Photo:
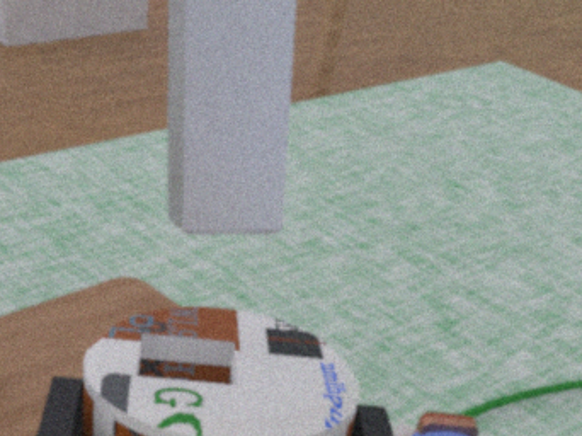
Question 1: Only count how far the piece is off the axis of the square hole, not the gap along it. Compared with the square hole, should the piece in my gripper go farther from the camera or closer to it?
It should go farther from the camera.
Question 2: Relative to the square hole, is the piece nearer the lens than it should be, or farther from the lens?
Nearer
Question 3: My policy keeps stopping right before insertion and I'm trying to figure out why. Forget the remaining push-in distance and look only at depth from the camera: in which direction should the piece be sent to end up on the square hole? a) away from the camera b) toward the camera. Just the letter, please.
a
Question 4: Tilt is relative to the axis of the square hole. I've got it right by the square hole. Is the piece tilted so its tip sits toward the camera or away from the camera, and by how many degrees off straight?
Tip toward the camera, 10°
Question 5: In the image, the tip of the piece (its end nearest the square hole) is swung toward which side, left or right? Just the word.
right
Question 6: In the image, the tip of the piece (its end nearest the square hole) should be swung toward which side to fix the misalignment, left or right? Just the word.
left
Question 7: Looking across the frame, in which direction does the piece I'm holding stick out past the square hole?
To the right.
